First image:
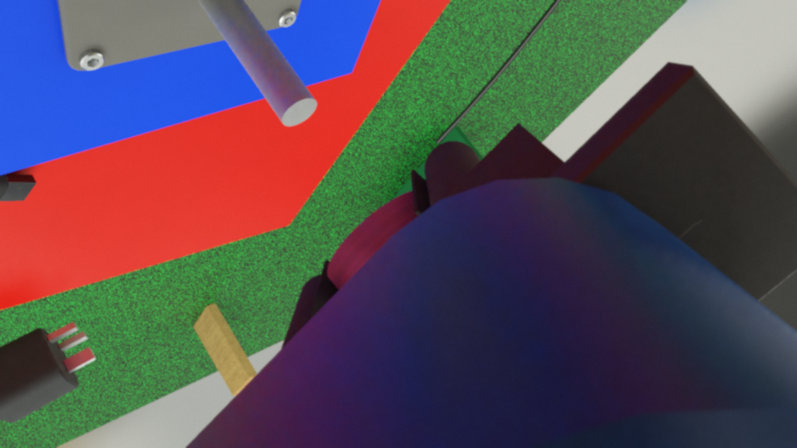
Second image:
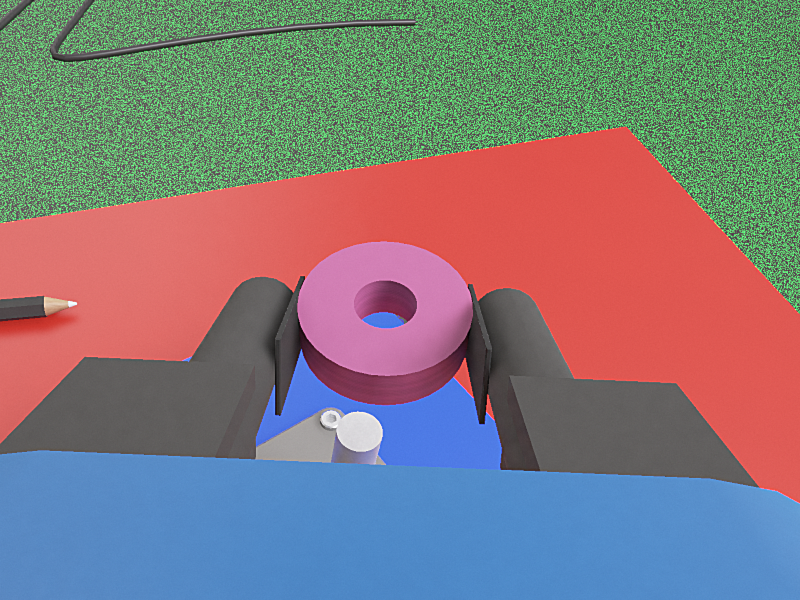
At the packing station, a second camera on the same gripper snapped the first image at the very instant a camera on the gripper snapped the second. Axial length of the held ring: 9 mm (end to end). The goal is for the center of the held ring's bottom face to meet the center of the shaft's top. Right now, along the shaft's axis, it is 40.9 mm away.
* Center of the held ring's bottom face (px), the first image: (378, 235)
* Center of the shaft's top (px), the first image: (299, 112)
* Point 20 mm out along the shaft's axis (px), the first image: (340, 170)
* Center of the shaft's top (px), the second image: (359, 431)
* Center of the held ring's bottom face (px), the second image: (384, 335)
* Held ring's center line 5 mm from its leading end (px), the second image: (384, 318)
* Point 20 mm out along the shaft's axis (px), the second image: (370, 381)
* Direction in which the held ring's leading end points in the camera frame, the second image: [-0.04, 0.65, 0.76]
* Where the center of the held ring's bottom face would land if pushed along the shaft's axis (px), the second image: (359, 447)
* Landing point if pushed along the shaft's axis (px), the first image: (290, 109)
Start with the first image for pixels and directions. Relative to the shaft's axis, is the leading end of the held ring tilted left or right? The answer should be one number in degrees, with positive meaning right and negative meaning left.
-6
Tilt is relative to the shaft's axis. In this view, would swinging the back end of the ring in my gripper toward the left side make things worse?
No
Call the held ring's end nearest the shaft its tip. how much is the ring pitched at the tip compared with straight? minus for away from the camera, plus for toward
-3°
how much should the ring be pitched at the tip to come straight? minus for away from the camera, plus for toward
+3°
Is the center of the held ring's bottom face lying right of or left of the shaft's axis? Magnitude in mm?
Left, 1.4 mm
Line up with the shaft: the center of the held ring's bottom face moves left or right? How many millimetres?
Right, 1.4 mm
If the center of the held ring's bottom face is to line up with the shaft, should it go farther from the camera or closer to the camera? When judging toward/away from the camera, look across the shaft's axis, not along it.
Farther
